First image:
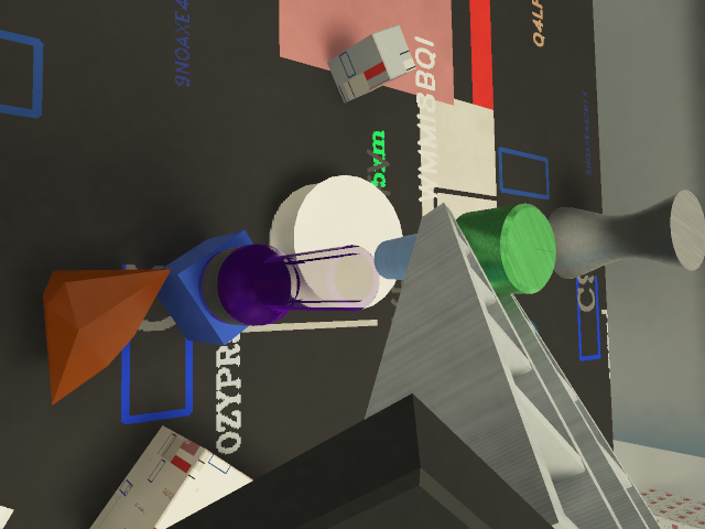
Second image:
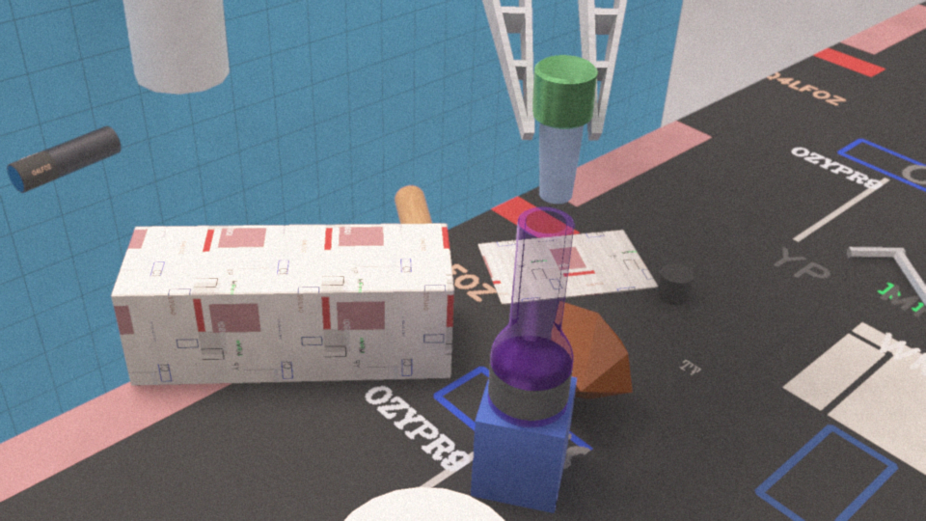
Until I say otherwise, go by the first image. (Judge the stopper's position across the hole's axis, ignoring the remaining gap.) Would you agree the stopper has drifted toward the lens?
No
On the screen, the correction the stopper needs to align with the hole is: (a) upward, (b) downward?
(b) downward
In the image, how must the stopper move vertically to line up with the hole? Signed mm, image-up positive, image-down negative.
-4 mm
